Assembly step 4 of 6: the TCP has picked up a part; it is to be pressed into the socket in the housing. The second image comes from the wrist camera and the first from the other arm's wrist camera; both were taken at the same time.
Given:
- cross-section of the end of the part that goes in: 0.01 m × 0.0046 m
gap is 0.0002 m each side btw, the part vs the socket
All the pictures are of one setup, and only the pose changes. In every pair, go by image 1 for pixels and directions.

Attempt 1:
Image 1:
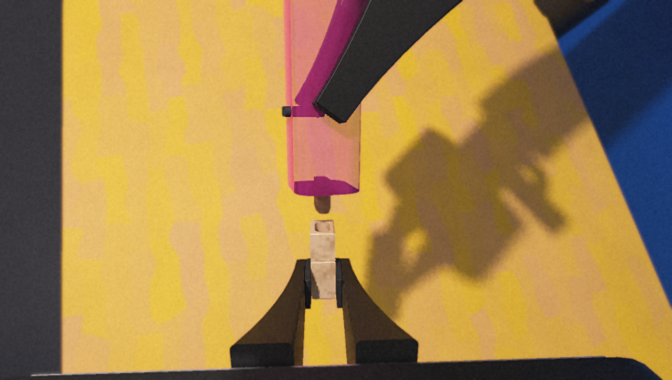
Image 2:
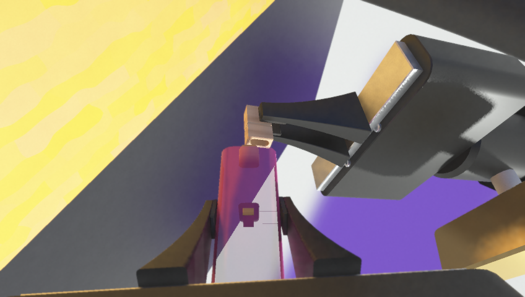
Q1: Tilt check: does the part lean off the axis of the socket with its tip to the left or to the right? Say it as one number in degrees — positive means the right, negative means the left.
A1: -0.9
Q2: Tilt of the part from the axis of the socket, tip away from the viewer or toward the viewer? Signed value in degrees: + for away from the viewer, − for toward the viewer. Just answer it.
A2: -2.7
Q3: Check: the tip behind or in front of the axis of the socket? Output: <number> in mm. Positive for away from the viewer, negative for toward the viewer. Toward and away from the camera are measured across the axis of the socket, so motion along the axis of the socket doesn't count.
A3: 5.6
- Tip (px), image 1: (322, 211)
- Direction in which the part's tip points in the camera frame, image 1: [0.00, 0.98, 0.22]

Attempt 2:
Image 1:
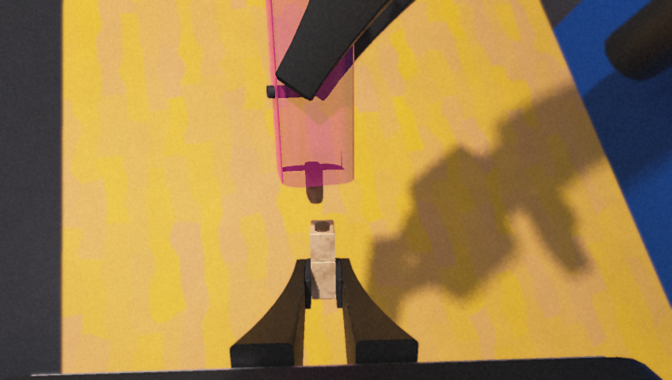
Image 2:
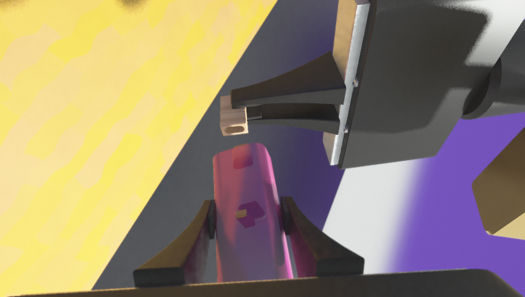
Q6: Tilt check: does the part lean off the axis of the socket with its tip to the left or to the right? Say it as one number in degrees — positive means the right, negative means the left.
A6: 0.6
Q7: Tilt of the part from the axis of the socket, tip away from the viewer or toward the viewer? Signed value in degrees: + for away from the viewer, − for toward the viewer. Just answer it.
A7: 2.8
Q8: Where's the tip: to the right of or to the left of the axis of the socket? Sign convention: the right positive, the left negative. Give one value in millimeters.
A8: -2.3
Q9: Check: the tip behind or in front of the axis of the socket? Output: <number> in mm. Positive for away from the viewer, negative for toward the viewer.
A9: -2.9
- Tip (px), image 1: (314, 199)
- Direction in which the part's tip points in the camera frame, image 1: [0.02, 0.95, 0.31]

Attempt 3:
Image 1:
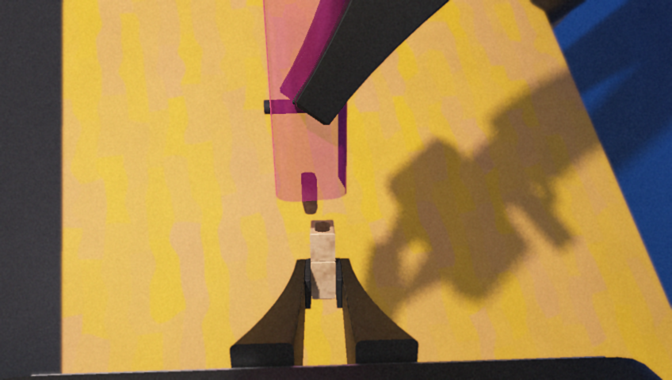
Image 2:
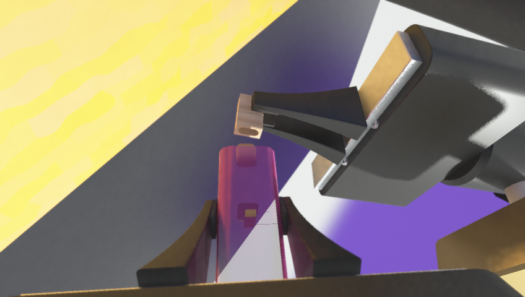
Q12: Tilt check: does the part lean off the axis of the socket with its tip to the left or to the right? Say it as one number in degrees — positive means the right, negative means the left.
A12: 0.0
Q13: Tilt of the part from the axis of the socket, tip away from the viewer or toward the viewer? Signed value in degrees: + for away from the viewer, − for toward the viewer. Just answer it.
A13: 5.9
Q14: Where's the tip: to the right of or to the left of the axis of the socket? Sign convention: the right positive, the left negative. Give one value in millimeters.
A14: -4.0
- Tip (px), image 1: (309, 209)
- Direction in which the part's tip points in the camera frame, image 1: [0.01, 0.93, 0.36]

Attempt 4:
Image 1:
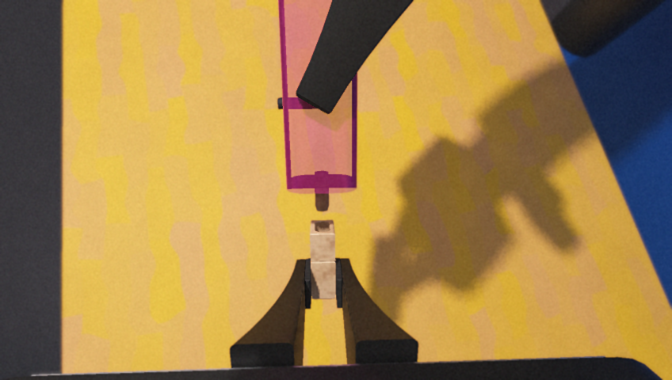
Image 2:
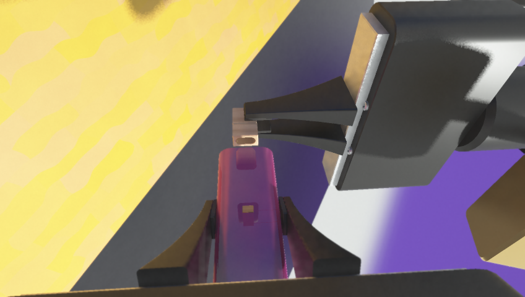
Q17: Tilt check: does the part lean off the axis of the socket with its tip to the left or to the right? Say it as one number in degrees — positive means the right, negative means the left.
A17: 0.0
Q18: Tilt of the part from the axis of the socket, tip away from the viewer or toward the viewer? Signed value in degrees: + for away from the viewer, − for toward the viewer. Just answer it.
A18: 0.0
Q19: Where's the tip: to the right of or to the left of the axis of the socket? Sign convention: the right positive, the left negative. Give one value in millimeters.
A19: 0.1
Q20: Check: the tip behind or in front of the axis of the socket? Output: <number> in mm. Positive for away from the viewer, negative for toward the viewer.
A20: 0.0
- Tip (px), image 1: (322, 207)
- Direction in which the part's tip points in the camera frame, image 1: [0.01, 0.96, 0.27]
